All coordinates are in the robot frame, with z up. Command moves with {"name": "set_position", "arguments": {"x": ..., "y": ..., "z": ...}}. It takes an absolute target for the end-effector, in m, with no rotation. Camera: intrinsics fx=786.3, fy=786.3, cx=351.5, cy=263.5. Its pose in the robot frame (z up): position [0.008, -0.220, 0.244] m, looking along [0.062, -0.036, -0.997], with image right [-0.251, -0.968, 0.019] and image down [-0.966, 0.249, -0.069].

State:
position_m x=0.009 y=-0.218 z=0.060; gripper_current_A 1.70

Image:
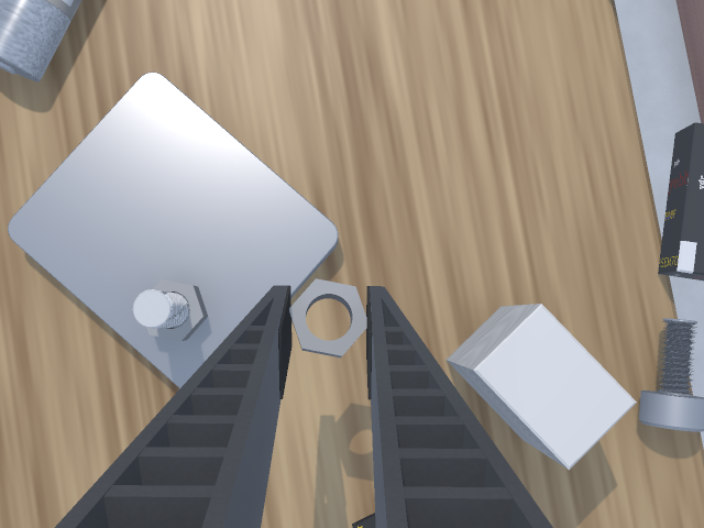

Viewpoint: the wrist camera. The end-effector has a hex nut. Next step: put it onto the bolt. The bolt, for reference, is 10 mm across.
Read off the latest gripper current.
1.70 A
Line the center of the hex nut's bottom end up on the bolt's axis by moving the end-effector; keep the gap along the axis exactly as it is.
{"name": "set_position", "arguments": {"x": 0.023, "y": -0.175, "z": 0.060}}
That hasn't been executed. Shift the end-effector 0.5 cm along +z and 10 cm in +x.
{"name": "set_position", "arguments": {"x": 0.109, "y": -0.218, "z": 0.065}}
